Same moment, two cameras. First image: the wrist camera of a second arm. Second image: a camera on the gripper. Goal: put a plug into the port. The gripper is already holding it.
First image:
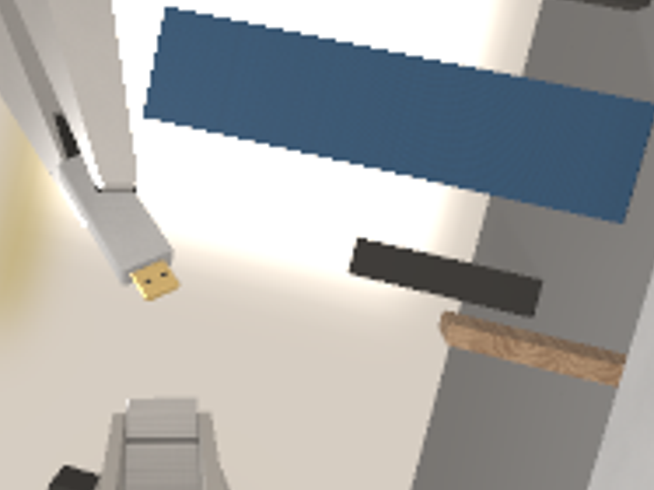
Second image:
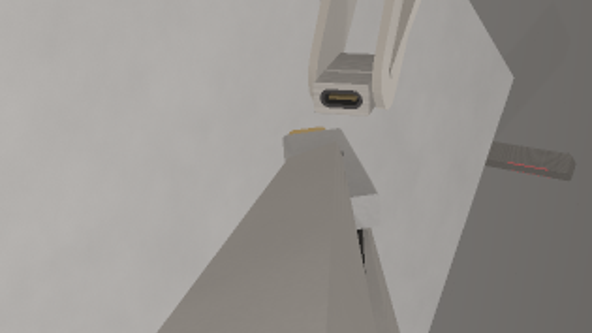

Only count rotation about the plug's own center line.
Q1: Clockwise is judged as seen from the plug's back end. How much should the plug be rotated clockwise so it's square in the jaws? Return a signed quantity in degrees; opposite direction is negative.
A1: -18
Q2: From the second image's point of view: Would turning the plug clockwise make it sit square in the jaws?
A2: No
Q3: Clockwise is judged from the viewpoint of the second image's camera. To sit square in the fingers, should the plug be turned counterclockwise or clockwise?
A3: Counterclockwise
